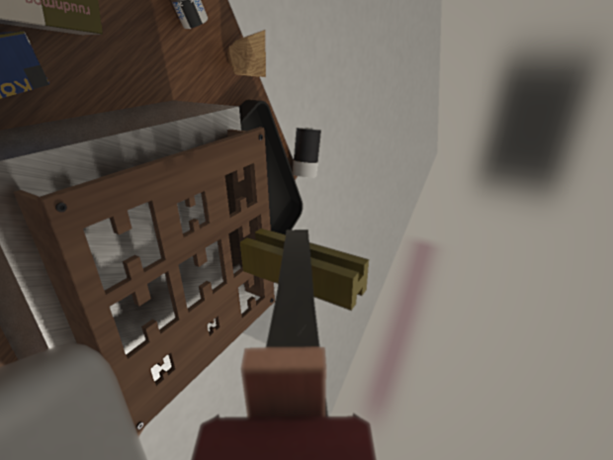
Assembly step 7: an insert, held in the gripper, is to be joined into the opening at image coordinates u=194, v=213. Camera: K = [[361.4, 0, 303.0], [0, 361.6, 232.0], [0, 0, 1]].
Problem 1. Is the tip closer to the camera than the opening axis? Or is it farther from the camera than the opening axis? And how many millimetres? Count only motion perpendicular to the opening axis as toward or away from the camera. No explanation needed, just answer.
Farther, 12.0 mm
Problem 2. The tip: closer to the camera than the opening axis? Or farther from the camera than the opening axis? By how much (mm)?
Farther, 12.0 mm
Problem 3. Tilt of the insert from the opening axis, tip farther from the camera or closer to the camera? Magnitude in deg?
0°
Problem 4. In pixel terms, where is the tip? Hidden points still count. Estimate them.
(252,249)
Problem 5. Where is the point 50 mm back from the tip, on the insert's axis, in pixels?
(329,274)
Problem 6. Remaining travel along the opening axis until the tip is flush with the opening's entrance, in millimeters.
39.0 mm
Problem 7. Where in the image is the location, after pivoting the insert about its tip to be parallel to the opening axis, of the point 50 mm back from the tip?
(329,274)
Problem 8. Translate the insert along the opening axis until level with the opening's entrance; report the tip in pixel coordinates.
(202,233)
